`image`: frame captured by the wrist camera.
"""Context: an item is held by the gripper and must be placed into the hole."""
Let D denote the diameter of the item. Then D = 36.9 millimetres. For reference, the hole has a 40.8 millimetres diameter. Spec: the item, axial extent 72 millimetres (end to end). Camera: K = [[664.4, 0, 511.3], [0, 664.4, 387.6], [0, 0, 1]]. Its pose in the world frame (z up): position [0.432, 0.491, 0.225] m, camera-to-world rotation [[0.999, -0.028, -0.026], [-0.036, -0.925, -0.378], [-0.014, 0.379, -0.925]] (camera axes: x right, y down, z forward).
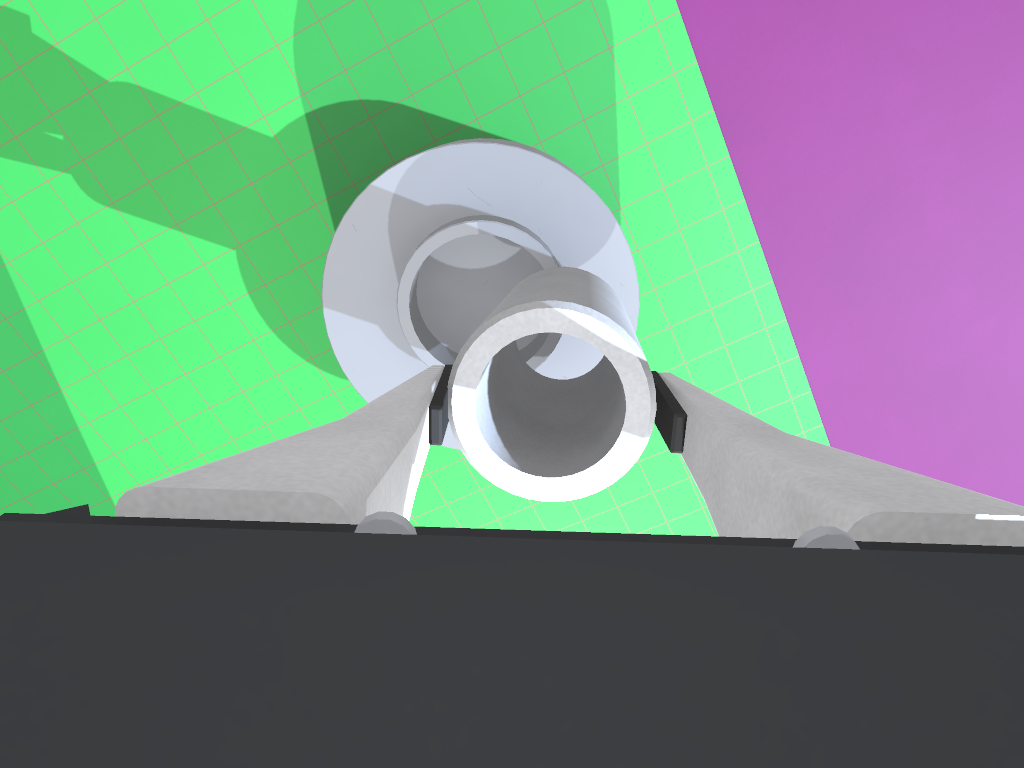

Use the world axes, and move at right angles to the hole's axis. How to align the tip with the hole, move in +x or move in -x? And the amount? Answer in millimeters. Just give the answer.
-x, 22.2 mm
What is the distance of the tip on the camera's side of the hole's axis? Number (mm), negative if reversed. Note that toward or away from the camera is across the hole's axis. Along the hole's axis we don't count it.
-6.7
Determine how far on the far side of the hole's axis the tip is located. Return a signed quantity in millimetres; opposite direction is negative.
6.7
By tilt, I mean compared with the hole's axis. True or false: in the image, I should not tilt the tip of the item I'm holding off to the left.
False
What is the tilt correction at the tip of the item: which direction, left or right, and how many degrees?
Left, 5°
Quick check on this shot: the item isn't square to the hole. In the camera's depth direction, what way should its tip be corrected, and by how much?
Toward the camera, 7°
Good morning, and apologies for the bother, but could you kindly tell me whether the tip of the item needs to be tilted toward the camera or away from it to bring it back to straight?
Toward
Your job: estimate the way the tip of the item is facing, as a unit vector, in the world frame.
[0.09, -0.13, -0.99]
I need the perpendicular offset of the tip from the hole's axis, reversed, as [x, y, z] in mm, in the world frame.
[-22.2, 7.3, 0.0]
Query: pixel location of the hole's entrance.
[481, 307]
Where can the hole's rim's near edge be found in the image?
[480, 234]
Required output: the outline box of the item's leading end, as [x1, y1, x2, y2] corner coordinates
[496, 266, 629, 397]
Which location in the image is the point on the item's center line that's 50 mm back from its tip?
[554, 376]
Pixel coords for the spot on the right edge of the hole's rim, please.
[554, 307]
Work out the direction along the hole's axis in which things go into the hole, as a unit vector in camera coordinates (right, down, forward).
[0.01, -0.38, 0.93]
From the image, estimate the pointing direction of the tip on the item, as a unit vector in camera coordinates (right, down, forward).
[0.10, -0.26, 0.96]
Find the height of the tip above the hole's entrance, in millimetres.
3.0 mm
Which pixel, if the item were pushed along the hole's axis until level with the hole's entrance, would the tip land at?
[561, 330]
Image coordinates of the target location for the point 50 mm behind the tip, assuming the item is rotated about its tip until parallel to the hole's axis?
[575, 406]
